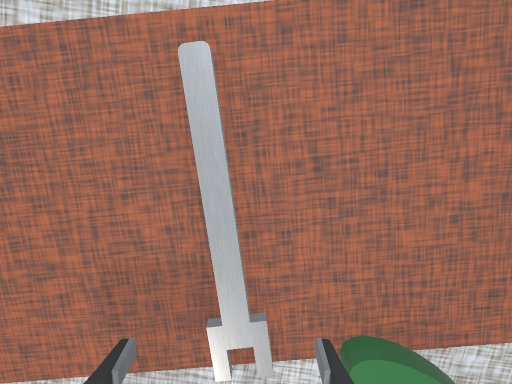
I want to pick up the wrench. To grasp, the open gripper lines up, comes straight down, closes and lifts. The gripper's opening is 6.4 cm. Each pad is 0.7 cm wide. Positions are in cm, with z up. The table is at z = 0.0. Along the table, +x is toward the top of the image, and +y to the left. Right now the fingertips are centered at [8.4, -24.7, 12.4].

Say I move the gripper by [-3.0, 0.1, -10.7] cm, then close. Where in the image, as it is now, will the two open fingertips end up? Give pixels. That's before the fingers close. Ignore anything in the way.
[189, 283] and [286, 284]

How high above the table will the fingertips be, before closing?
1.6 cm

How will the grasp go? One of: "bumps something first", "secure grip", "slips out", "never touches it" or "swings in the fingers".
never touches it

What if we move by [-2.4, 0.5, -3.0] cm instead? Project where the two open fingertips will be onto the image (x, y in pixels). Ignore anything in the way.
[148, 351] and [290, 351]

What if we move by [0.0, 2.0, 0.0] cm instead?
[79, 345] and [258, 345]

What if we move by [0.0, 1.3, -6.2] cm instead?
[149, 270] and [272, 271]

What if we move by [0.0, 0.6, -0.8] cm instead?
[127, 332] and [297, 333]

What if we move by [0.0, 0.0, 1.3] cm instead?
[123, 369] and [321, 369]
